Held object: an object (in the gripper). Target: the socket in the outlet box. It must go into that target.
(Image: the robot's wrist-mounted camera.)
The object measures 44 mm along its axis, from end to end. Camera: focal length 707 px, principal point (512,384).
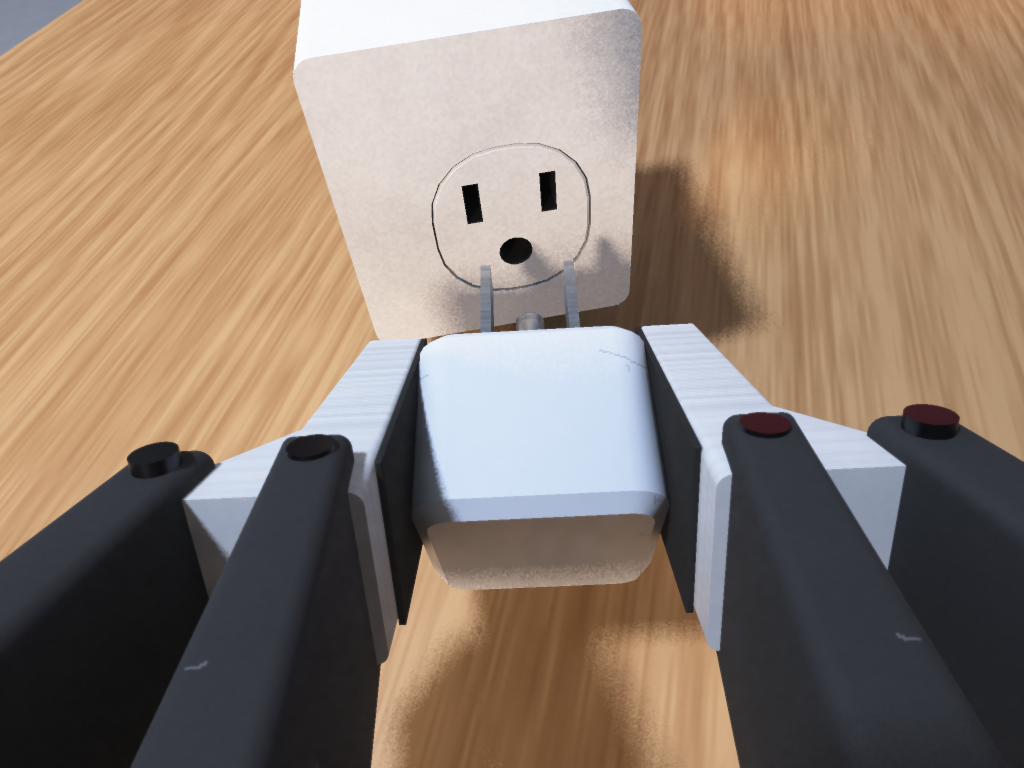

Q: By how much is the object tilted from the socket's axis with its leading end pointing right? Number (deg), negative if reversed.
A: 9
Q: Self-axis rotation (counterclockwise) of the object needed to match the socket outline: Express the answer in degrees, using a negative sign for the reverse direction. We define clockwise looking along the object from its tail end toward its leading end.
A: 1
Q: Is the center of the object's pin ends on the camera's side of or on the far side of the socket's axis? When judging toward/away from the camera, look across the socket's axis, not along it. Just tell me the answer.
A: Far side
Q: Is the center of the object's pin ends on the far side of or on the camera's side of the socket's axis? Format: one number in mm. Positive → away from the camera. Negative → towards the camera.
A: 4.5
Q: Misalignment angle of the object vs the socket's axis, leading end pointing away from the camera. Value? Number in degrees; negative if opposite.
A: -7
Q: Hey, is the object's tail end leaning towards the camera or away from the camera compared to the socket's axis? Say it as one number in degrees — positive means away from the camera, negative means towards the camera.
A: 7
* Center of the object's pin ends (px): (528,296)
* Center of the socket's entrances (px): (513,223)
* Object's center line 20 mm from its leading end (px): (534,400)
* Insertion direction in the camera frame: [-0.15, -0.74, 0.66]
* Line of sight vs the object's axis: 50°
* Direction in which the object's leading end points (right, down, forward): [-0.03, -0.83, 0.55]
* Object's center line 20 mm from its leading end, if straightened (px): (552,387)
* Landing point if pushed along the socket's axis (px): (515,245)
